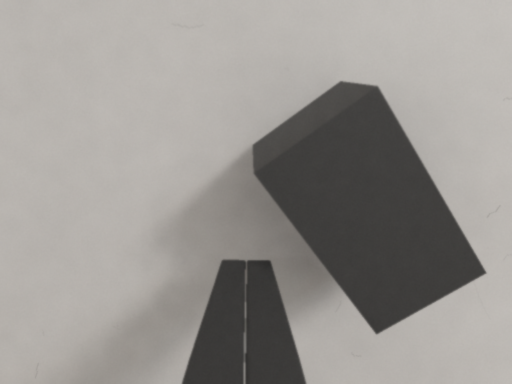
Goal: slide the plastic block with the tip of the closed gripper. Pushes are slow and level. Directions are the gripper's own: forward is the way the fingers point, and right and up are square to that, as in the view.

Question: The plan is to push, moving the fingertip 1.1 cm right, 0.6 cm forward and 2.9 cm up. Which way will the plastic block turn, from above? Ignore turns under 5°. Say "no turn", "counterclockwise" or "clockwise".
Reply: clockwise

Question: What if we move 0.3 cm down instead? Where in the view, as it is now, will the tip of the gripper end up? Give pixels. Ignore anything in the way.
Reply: (245, 283)
